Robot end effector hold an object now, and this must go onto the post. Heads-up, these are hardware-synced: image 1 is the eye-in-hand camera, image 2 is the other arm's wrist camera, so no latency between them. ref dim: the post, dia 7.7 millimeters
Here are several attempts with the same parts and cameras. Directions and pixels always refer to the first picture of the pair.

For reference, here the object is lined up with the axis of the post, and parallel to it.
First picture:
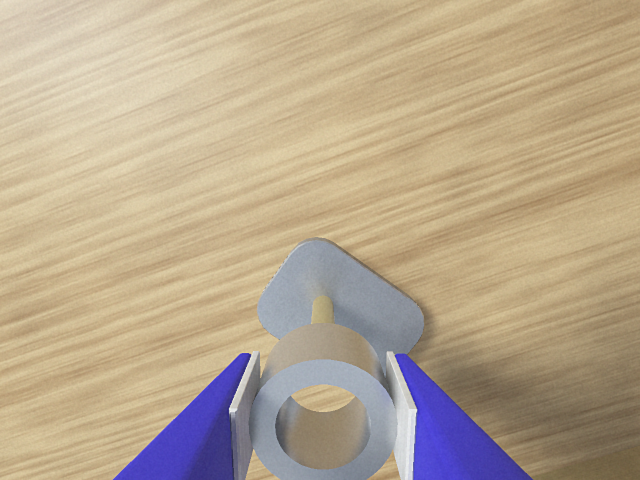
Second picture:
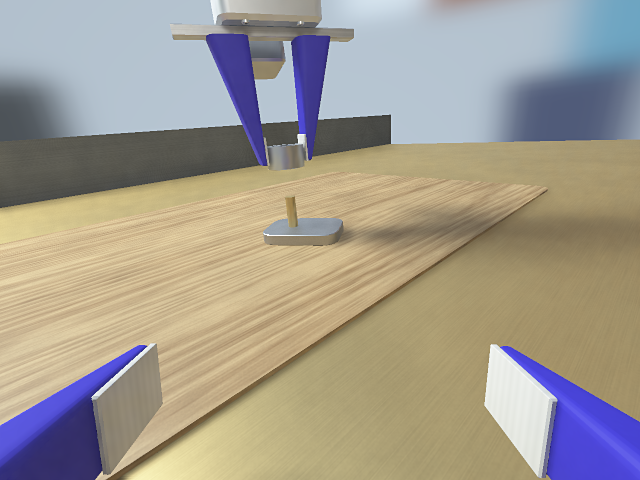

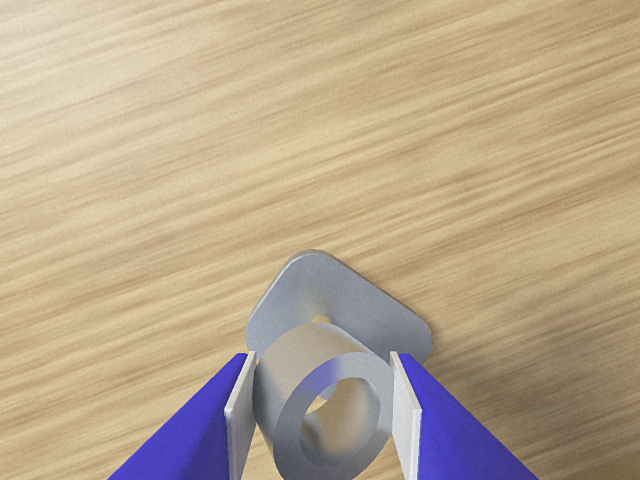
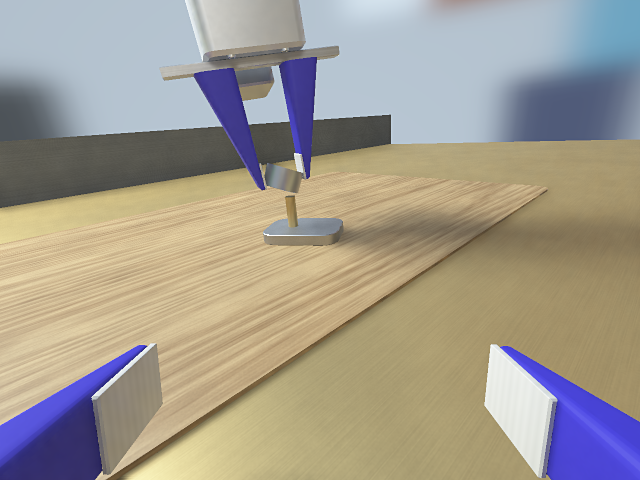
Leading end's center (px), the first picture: [307, 379]
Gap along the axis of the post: 6.9 mm

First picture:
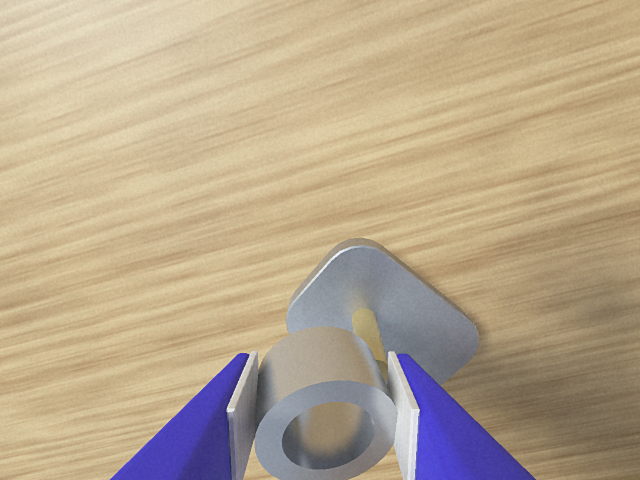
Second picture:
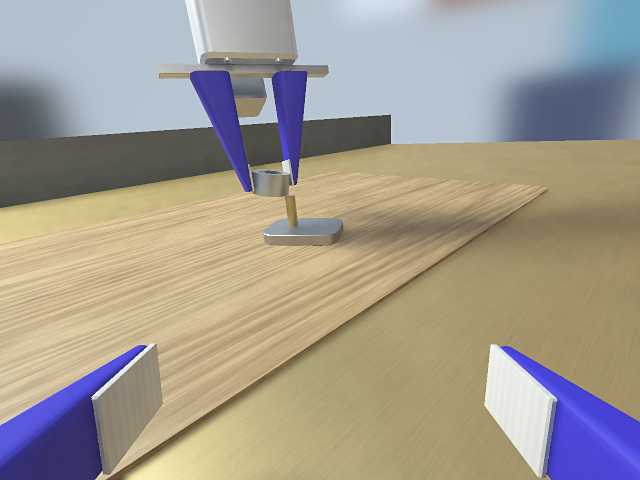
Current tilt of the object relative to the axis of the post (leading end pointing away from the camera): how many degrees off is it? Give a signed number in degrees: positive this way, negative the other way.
-4
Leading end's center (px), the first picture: [317, 374]
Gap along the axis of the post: 4.4 mm

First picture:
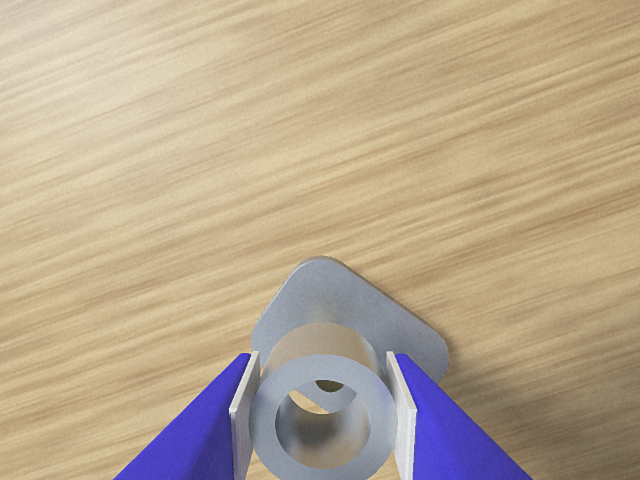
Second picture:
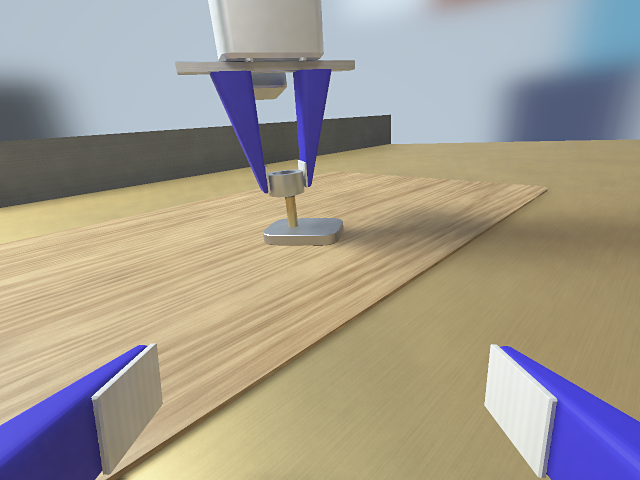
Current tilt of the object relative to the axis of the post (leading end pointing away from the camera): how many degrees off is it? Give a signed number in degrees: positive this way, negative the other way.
0
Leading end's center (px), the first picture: [322, 378]
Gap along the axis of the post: 2.7 mm

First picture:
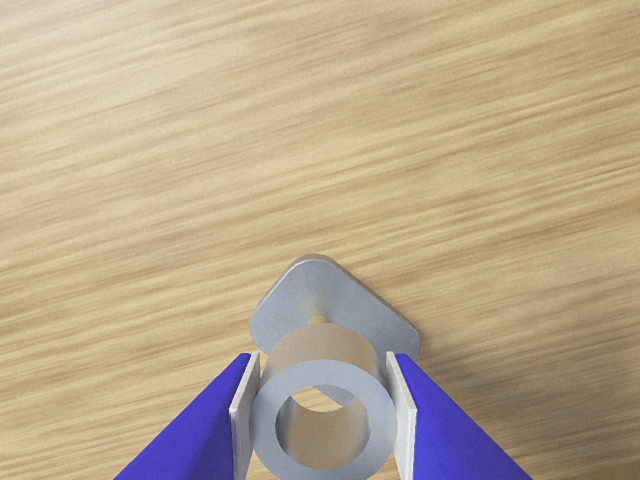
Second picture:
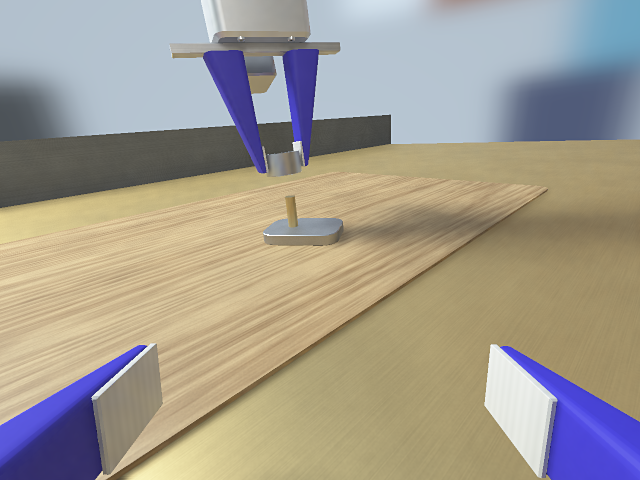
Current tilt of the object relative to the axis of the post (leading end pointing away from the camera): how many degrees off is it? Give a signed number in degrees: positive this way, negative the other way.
+3
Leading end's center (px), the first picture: [323, 377]
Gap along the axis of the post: 16.3 mm
